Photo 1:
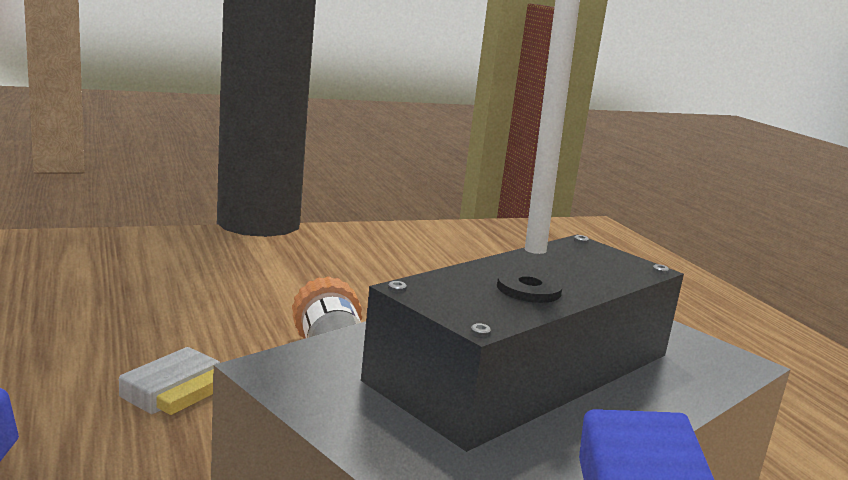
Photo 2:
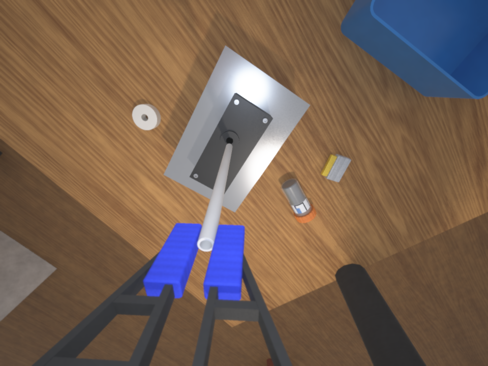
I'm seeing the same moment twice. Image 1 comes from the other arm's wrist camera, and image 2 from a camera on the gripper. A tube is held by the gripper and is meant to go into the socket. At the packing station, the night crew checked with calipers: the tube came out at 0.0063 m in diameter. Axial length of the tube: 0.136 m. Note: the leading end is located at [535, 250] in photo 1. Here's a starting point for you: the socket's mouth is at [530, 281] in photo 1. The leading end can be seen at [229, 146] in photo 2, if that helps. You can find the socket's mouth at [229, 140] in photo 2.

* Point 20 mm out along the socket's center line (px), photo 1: [541, 215]
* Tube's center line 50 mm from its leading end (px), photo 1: [558, 75]
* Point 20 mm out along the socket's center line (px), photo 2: [227, 145]
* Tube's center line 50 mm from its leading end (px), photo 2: [225, 164]
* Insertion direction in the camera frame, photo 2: [0.03, -0.42, 0.91]
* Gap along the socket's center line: 8.3 mm
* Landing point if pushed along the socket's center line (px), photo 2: [230, 144]
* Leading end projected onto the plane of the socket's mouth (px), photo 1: [531, 276]
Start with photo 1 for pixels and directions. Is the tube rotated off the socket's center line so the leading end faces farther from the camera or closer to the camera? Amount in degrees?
Closer, 0.3°
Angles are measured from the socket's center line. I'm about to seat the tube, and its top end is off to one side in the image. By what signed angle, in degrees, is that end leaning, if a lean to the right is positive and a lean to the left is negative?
-1.8°
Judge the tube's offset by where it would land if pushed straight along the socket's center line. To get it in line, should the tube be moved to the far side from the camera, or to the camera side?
To the camera side, 3.8 mm.
